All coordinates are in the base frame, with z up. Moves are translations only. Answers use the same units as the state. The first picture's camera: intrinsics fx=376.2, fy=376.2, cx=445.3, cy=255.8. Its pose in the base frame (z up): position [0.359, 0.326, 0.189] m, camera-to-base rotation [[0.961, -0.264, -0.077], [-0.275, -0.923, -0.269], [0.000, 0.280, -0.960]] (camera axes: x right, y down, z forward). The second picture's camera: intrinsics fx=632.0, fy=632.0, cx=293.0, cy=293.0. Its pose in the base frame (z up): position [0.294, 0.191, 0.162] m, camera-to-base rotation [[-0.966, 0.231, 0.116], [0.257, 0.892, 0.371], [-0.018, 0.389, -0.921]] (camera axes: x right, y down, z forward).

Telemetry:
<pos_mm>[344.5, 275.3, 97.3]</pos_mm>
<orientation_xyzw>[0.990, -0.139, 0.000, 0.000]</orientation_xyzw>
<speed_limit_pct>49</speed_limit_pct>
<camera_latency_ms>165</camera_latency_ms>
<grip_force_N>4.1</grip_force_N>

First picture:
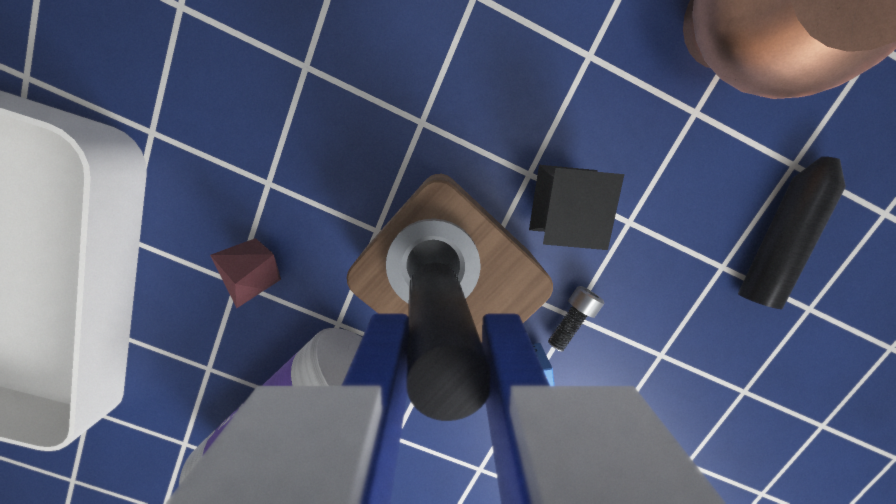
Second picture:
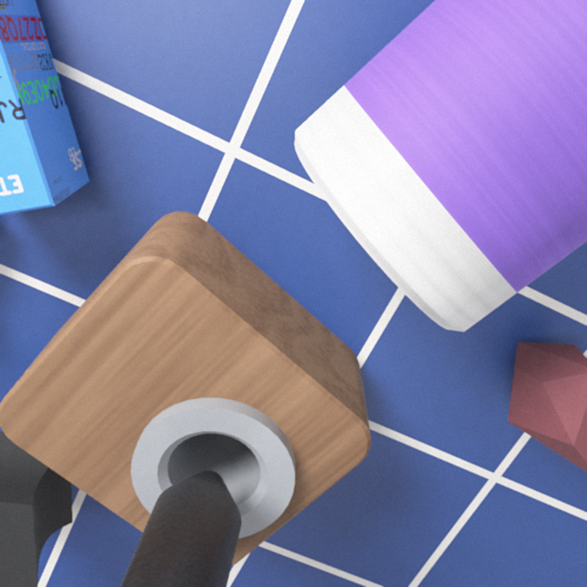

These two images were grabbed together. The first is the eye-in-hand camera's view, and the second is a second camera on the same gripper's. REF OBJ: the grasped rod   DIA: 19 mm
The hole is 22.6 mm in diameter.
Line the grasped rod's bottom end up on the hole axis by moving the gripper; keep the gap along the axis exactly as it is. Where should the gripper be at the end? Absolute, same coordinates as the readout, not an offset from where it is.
[345.2, 277.8, 97.3]
